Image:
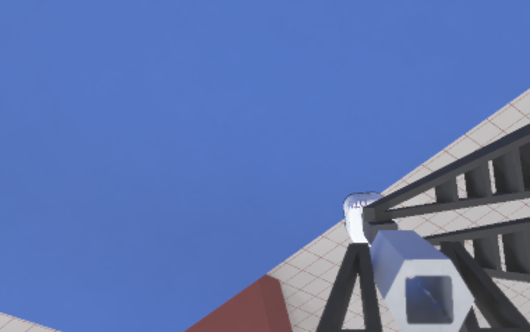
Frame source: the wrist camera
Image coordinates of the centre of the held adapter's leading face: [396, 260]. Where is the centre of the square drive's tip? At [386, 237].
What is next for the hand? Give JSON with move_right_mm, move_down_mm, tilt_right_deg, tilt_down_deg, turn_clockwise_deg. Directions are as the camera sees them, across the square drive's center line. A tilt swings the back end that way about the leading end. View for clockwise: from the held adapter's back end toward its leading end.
{"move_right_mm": 2.1, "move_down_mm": 0.5, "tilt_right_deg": 0, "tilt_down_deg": 0, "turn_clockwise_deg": -4}

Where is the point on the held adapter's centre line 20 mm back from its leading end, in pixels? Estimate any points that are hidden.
[408, 274]

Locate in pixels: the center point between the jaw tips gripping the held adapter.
[404, 253]

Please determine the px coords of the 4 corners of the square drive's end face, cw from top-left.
[371, 225], [397, 223], [400, 250], [374, 252]

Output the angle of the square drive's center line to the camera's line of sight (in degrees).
7°

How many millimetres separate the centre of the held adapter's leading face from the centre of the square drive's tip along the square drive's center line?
Can't tell exactly when looking along the axis: roughly 45 to 70 mm. A look from the side would settle it.

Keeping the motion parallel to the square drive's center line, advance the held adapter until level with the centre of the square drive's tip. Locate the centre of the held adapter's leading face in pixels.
[377, 235]

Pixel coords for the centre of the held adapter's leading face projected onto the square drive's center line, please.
[408, 262]
